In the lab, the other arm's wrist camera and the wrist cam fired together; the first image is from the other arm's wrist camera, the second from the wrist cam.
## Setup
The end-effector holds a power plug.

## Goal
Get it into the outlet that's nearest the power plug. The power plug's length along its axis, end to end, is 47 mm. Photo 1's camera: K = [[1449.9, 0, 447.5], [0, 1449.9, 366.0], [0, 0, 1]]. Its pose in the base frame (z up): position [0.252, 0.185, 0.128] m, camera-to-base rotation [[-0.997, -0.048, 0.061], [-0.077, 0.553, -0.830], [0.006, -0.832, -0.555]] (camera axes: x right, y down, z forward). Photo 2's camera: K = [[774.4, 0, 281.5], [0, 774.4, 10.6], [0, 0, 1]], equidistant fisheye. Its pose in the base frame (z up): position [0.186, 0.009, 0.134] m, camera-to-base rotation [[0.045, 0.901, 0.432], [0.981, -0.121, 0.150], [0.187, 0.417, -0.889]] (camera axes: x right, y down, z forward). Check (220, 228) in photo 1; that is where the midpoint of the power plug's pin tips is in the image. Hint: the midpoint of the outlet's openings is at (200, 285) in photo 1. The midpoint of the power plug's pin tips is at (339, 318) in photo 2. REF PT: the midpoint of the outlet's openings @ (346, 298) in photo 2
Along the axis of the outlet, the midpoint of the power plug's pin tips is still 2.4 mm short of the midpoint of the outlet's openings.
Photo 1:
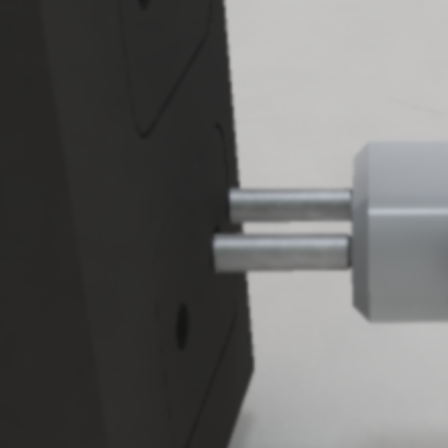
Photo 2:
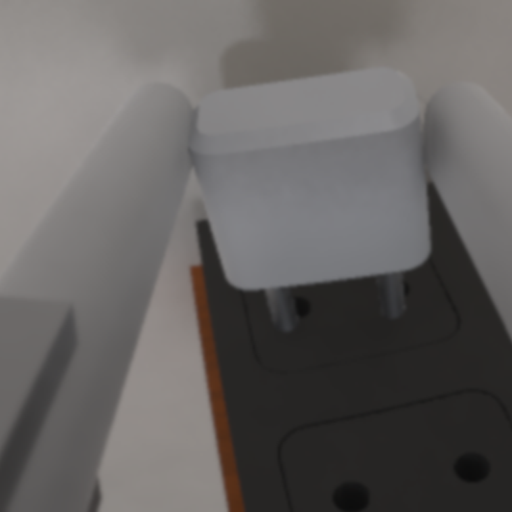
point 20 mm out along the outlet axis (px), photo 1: (362, 292)
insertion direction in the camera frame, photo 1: [-1.00, -0.05, 0.06]
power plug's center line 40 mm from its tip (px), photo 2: (306, 140)
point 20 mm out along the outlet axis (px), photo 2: (346, 219)
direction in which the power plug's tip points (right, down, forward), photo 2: [0.16, 0.88, 0.44]
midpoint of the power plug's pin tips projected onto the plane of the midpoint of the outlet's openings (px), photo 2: (339, 326)
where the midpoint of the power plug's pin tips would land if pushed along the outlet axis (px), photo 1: (200, 227)
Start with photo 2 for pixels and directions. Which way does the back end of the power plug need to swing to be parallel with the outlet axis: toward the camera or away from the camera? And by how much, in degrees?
away, 1°
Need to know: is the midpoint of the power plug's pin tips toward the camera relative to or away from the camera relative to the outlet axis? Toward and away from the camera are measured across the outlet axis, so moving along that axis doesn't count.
toward
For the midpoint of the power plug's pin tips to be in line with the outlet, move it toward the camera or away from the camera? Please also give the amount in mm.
away, 7.1 mm
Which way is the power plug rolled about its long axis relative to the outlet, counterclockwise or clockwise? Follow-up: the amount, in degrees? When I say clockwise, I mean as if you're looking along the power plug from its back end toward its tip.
clockwise, 11°
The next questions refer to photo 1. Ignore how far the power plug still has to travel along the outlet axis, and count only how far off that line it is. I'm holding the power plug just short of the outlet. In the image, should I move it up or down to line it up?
down
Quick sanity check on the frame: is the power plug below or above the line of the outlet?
Above
